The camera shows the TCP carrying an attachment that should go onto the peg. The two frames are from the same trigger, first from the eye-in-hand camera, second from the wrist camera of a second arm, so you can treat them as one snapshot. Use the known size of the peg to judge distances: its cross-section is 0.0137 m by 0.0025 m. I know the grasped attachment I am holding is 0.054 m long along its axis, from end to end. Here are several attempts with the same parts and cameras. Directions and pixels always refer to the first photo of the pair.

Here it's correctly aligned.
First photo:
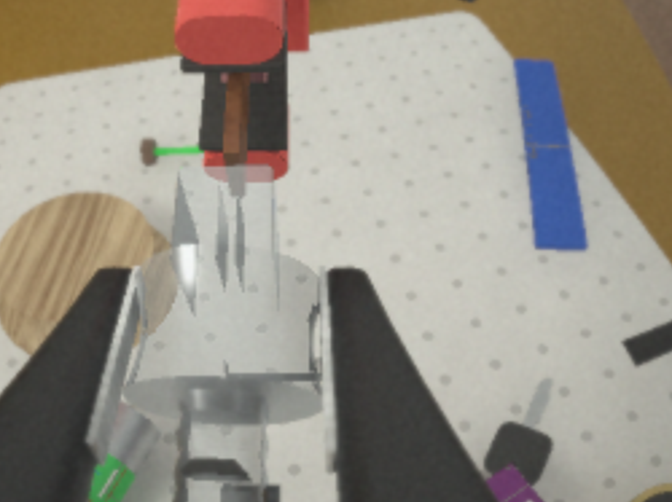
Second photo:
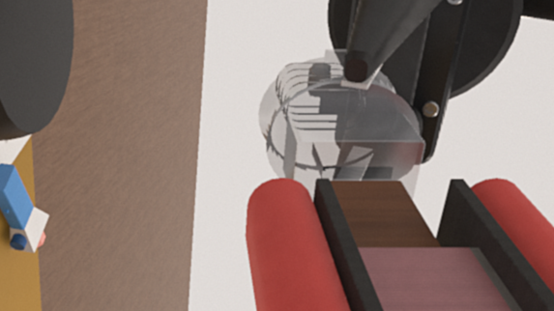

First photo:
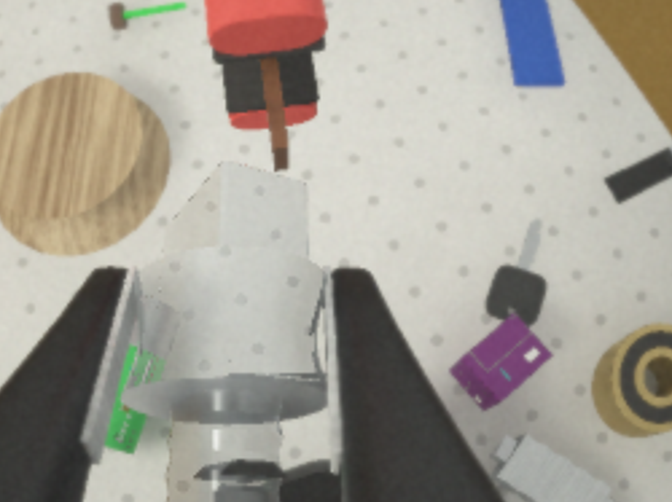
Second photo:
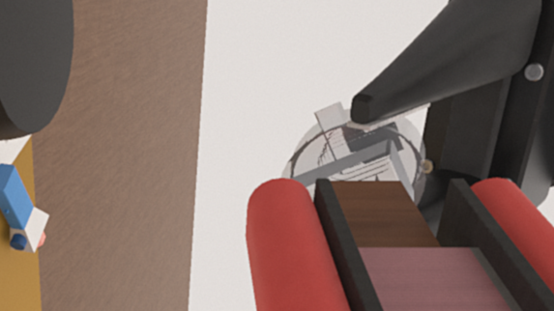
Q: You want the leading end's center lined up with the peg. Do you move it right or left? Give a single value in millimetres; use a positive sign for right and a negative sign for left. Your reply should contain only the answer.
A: 8.7
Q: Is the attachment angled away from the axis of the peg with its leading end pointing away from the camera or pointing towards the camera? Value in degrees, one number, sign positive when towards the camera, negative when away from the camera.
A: -18
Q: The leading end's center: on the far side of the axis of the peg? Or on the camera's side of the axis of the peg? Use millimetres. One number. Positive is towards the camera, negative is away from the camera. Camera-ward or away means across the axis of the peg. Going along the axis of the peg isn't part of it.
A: -1.7
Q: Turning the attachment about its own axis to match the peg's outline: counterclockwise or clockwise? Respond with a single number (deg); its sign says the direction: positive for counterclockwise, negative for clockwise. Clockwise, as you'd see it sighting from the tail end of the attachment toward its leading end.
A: 30
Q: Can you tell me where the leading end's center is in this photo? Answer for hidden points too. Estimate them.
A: (231, 207)

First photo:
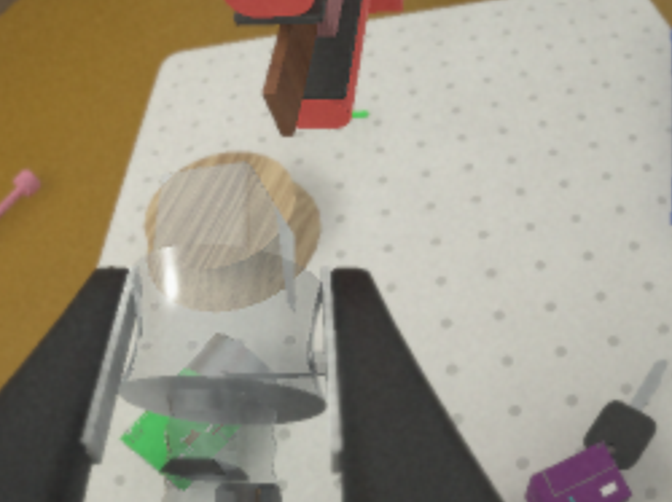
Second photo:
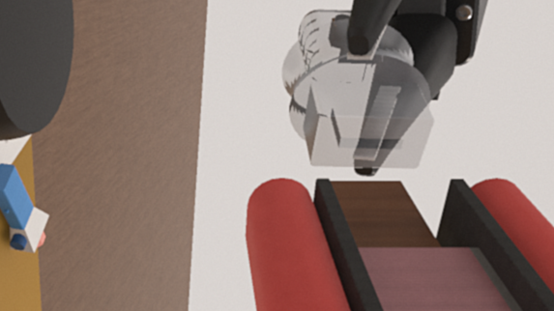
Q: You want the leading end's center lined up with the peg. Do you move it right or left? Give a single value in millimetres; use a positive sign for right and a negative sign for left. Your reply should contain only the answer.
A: 3.7
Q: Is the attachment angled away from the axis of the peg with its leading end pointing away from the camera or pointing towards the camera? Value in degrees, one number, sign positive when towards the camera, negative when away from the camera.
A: -5
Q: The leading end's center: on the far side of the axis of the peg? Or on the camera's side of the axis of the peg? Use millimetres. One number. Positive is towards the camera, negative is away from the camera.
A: 5.9
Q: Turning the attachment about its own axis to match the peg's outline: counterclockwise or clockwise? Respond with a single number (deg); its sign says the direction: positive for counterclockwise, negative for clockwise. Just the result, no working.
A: -1
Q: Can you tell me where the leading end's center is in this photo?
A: (232, 207)
